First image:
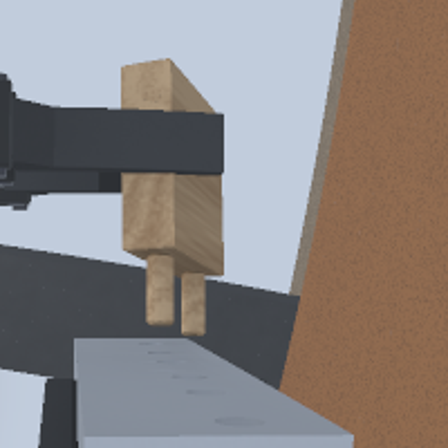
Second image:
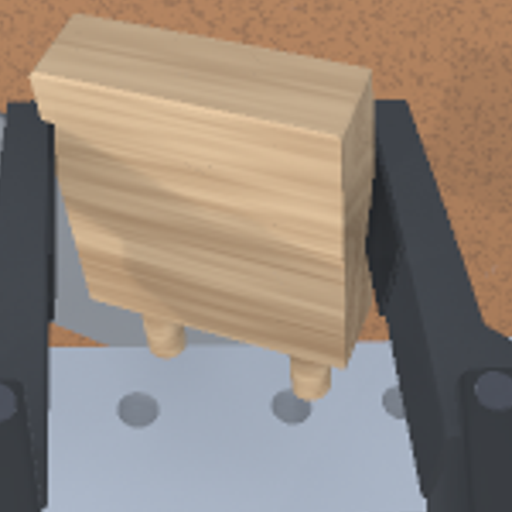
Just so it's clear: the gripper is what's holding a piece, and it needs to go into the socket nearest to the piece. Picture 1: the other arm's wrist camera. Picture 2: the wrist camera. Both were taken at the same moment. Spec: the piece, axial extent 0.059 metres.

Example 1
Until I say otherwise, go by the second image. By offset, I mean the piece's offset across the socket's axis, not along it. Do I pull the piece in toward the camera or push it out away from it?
Pull it in toward the camera, 5.4 mm.
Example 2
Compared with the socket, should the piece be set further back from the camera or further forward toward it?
Further forward
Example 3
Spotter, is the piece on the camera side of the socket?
No
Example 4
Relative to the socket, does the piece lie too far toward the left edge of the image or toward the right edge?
It lies too far toward the right edge.
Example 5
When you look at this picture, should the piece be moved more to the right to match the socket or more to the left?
left
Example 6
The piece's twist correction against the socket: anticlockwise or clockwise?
The twist correction is anticlockwise.
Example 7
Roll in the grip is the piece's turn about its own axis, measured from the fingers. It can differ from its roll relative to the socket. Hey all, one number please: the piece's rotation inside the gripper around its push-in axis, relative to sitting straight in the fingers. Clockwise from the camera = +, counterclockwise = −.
27°
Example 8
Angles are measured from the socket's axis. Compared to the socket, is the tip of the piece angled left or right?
Right.
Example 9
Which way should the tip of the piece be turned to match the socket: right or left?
Left
